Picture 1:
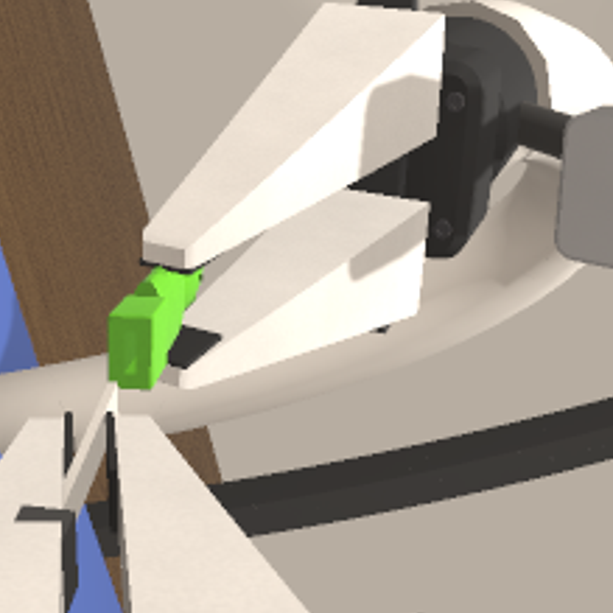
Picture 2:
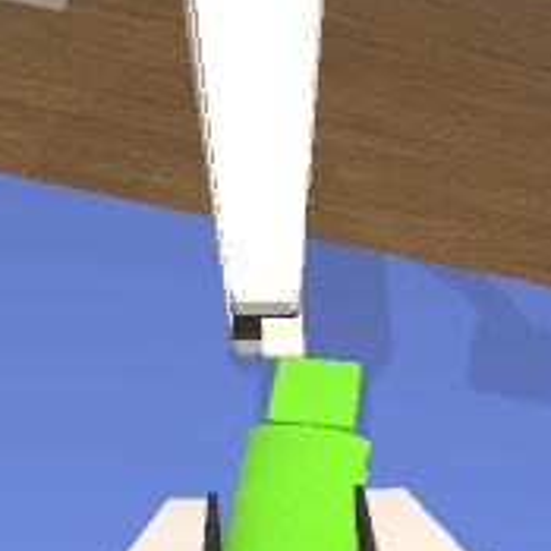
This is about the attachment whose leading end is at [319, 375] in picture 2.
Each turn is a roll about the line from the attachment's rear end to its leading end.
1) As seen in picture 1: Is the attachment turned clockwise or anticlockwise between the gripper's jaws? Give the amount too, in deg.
3° anticlockwise
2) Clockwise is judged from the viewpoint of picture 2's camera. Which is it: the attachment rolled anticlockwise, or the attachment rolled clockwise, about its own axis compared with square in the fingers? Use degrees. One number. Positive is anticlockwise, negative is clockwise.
-3
